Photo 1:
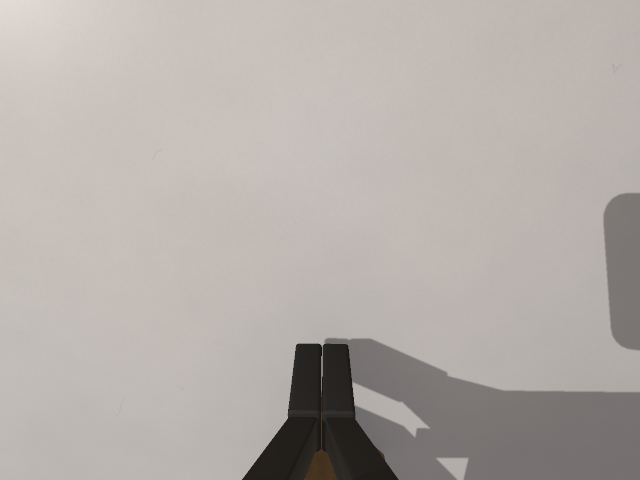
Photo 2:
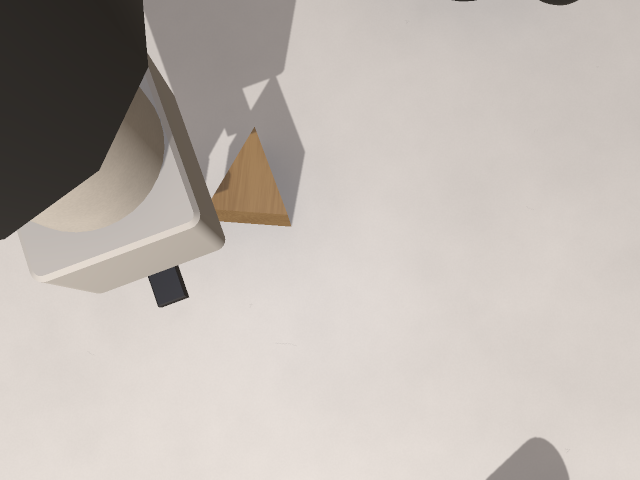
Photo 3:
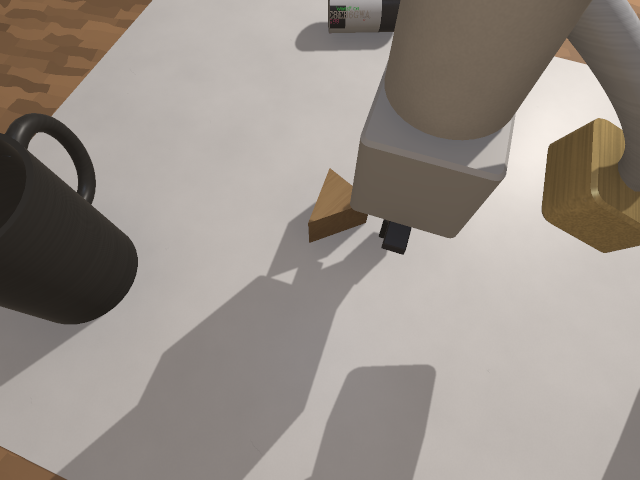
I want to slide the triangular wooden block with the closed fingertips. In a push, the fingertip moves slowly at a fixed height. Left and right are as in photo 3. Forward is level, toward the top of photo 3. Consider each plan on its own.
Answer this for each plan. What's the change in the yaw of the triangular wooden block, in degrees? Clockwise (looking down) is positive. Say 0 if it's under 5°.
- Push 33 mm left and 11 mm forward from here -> -16
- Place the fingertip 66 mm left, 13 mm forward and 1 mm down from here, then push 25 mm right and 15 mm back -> -44
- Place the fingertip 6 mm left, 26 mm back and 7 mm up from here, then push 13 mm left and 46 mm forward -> -42
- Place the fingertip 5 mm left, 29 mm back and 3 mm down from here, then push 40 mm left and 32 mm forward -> 36
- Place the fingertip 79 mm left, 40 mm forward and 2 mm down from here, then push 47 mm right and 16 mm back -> 42
